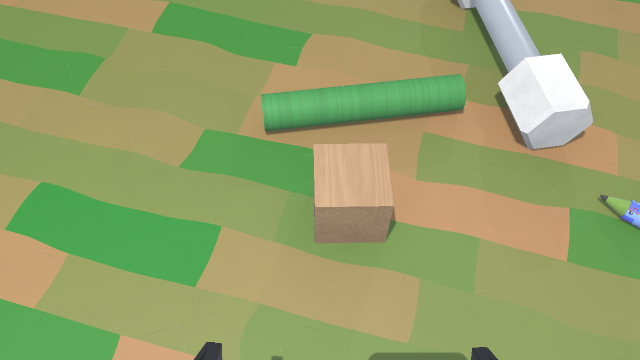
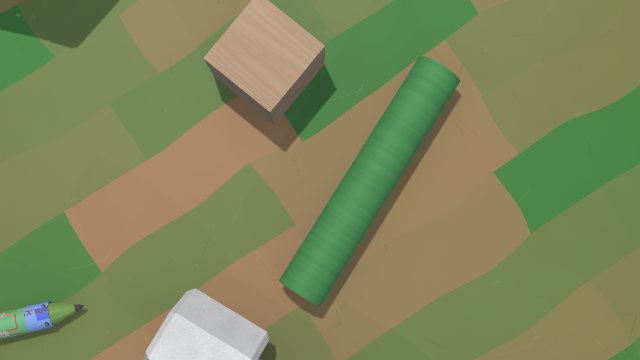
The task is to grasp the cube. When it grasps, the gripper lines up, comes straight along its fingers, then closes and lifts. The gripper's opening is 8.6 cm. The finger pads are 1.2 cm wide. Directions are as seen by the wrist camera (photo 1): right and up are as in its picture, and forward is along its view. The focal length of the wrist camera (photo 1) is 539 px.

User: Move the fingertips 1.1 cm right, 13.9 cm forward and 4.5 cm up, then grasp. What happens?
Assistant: It's held firmly, and lifts cleanly.

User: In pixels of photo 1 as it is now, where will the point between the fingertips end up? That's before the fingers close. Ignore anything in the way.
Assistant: [352, 209]

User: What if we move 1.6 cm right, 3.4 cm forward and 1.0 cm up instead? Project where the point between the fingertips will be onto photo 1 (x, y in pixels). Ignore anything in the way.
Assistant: [381, 308]

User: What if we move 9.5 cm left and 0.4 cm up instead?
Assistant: [72, 348]

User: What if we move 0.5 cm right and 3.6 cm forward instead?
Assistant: [353, 330]

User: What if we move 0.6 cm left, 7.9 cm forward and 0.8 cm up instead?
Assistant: [326, 289]

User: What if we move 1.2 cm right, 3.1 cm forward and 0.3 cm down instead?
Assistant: [371, 340]

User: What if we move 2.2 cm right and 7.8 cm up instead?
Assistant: [408, 135]
